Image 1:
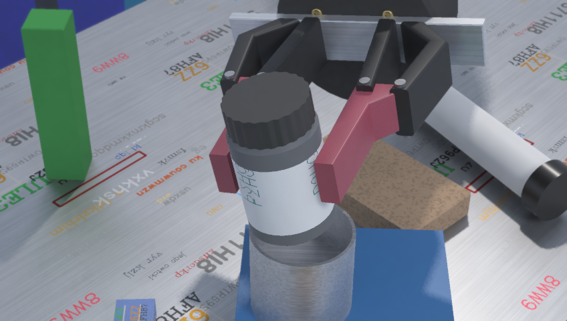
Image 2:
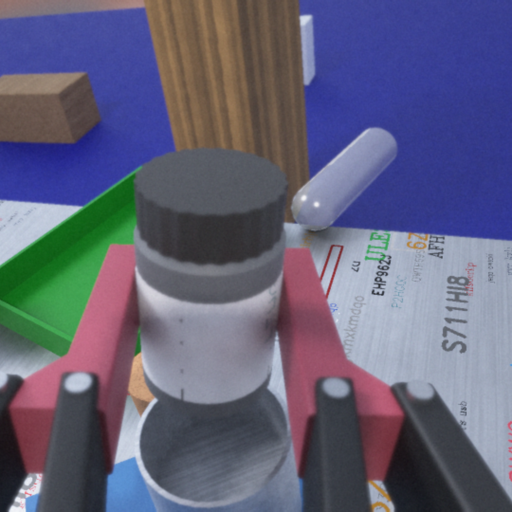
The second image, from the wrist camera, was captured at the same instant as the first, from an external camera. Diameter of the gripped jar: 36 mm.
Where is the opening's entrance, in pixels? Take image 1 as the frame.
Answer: [302, 230]
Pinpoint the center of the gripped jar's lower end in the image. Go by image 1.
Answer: [293, 219]
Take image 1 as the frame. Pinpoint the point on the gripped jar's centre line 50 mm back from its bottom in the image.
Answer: [270, 119]
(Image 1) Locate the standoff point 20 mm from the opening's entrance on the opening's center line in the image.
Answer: [303, 193]
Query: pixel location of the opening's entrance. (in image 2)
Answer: [212, 430]
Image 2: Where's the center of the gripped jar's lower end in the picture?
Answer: [207, 371]
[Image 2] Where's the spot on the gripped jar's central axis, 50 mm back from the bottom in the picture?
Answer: [210, 218]
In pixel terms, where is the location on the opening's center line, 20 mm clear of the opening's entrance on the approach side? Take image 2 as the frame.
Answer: [200, 384]
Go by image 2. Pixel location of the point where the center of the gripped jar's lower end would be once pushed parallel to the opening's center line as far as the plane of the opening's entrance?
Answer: [214, 402]
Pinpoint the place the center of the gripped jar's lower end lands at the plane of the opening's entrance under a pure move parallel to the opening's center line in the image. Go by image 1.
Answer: [293, 244]
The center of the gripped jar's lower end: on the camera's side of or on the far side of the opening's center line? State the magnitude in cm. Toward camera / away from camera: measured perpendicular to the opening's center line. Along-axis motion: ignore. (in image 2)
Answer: far side, 1.0 cm
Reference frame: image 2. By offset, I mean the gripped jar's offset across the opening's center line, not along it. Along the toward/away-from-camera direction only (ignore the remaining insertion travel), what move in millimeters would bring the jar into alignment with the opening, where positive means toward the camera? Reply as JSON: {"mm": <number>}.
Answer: {"mm": 10}
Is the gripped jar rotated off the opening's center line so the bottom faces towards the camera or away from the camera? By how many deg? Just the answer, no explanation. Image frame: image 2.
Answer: towards, 1°
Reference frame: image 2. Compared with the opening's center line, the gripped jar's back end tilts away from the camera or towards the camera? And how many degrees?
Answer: away, 1°
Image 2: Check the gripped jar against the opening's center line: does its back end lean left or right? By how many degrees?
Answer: right, 11°
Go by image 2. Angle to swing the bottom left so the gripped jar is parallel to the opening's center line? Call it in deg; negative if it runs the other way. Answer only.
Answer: -11
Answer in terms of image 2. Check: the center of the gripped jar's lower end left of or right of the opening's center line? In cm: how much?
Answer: right, 0.3 cm
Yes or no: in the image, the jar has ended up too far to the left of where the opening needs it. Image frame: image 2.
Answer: No
